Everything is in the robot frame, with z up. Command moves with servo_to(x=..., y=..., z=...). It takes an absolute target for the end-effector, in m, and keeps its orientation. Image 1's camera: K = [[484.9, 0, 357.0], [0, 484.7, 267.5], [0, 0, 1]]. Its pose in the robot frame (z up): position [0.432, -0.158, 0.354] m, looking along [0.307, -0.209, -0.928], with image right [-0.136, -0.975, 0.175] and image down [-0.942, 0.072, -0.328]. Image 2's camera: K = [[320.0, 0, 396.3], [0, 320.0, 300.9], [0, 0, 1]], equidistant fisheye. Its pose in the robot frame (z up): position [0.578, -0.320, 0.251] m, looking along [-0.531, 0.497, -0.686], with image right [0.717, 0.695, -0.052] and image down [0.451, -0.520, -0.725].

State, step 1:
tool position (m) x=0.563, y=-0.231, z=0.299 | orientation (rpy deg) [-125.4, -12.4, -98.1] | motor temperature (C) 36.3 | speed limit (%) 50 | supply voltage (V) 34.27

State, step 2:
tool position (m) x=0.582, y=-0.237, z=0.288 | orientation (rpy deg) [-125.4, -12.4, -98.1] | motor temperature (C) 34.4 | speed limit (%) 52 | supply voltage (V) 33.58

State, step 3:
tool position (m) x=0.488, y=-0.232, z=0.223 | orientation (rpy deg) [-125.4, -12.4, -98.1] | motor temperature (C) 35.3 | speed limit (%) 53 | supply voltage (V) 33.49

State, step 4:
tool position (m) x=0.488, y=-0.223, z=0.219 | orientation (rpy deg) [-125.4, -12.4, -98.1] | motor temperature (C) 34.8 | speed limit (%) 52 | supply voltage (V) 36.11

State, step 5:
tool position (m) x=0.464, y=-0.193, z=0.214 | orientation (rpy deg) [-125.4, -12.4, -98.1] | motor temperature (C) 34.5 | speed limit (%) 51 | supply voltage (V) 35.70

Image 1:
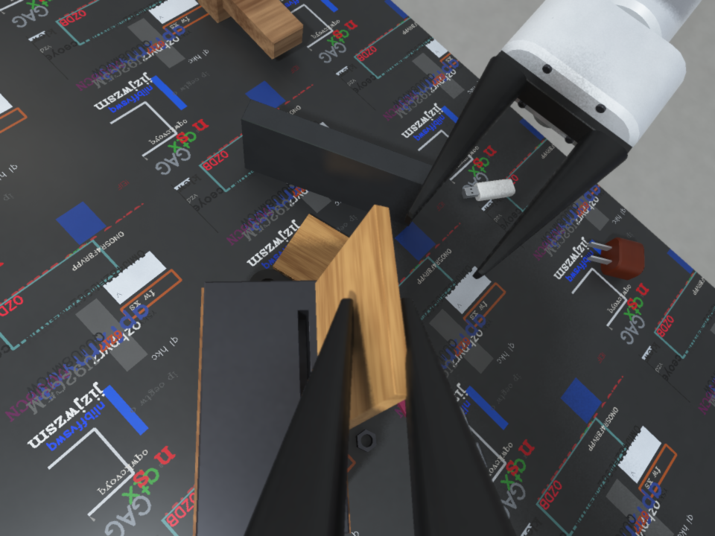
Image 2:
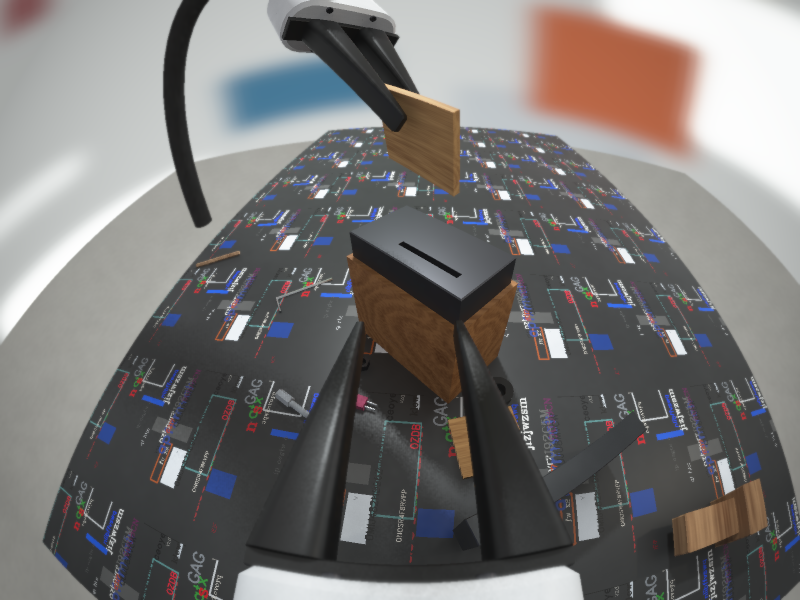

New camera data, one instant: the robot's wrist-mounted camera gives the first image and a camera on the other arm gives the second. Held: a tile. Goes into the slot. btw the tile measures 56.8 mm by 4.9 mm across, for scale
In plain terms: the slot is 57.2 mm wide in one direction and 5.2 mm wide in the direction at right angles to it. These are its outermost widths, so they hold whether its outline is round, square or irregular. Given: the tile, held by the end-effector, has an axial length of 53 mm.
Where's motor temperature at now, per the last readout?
34.5 C

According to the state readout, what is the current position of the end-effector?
x=0.464, y=-0.193, z=0.214

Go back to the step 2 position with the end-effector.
servo_to(x=0.582, y=-0.237, z=0.288)

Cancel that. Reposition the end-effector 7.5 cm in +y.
servo_to(x=0.464, y=-0.118, z=0.214)

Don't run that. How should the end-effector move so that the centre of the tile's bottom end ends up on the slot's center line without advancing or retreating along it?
servo_to(x=0.468, y=-0.191, z=0.214)
